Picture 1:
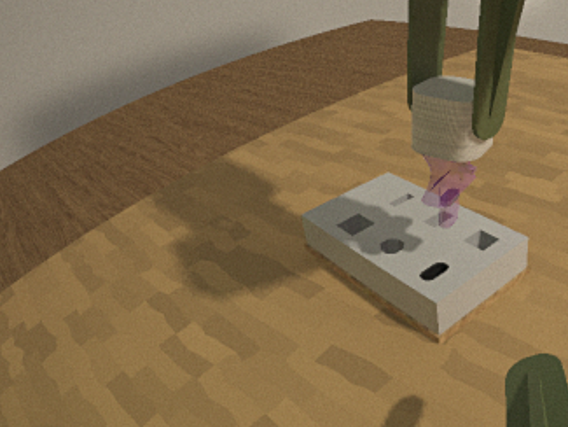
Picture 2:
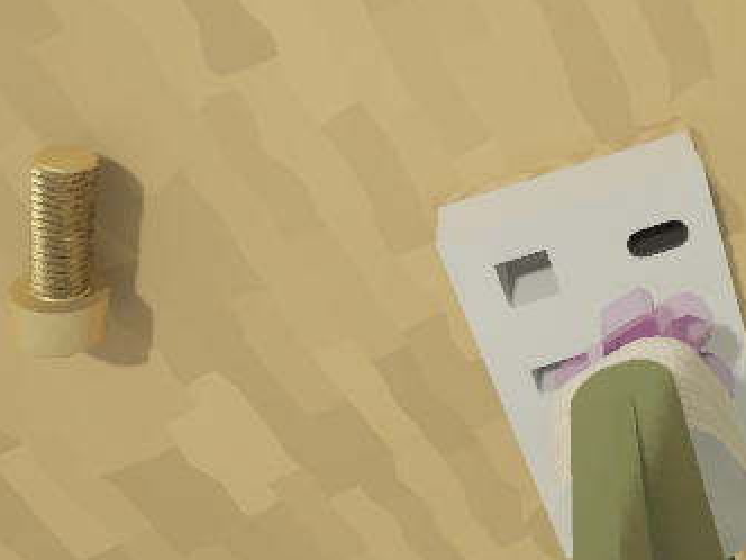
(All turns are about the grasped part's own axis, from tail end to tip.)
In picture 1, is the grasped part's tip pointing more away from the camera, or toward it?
away

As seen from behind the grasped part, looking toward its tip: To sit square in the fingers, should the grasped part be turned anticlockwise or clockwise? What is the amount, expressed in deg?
clockwise, 17 deg
